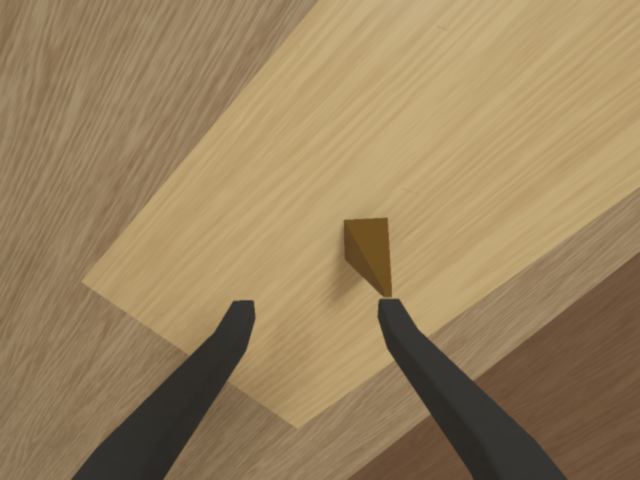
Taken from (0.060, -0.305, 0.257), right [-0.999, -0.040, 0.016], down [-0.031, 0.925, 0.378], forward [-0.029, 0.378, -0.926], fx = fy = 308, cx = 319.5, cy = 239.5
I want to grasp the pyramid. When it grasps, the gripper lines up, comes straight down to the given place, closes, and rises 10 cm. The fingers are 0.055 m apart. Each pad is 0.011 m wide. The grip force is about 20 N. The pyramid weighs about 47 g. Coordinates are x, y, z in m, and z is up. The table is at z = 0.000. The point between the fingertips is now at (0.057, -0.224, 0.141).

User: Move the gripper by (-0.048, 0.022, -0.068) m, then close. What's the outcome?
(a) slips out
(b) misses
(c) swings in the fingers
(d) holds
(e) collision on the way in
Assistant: d
